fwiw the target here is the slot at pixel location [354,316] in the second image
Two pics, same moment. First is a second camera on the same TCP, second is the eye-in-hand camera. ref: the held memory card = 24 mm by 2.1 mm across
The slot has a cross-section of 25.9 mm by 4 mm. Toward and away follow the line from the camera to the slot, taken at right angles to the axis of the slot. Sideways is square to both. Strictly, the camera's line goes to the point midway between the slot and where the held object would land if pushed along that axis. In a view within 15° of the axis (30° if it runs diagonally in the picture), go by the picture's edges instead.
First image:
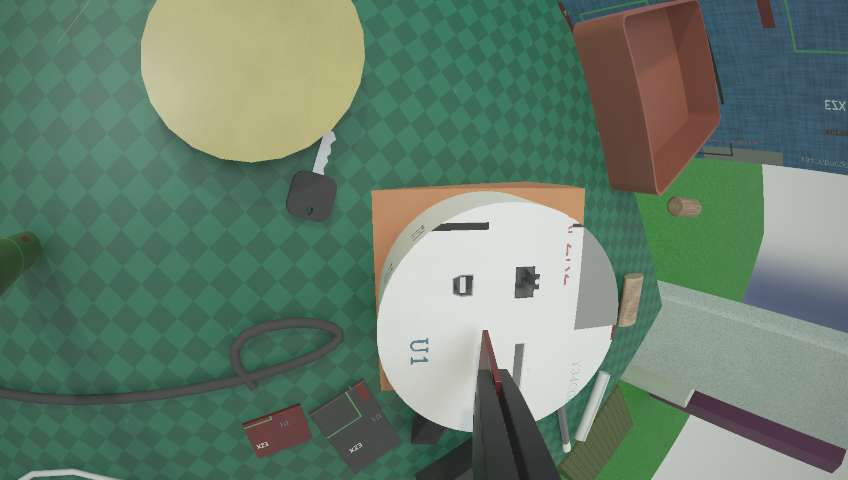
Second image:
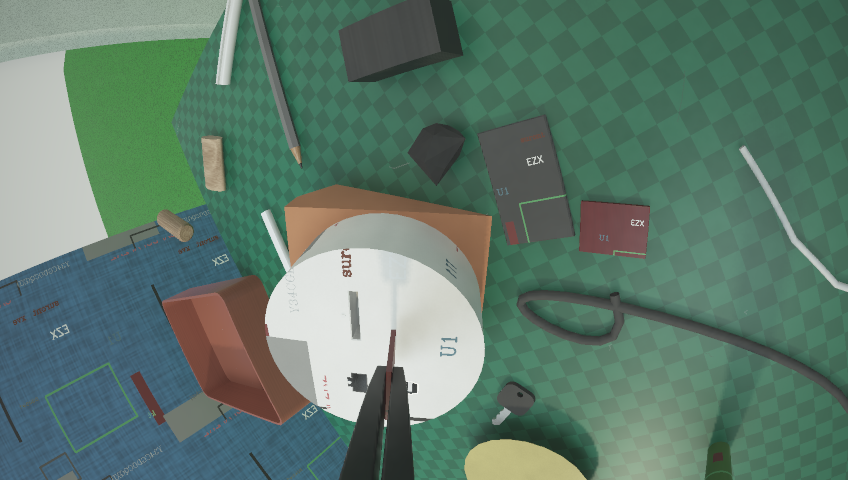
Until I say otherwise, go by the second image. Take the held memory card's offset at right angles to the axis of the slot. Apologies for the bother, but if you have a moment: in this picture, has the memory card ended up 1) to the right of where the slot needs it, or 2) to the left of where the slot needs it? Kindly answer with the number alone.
1

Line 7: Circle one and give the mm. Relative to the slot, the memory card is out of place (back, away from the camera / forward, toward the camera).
Back, away from the camera, 7.6 mm

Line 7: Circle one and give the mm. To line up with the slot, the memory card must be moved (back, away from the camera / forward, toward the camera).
Forward, toward the camera, 7.6 mm

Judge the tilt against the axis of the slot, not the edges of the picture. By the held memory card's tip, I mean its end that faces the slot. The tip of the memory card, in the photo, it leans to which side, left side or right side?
left

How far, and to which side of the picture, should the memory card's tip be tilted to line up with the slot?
3.1° to the right

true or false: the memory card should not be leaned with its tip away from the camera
true
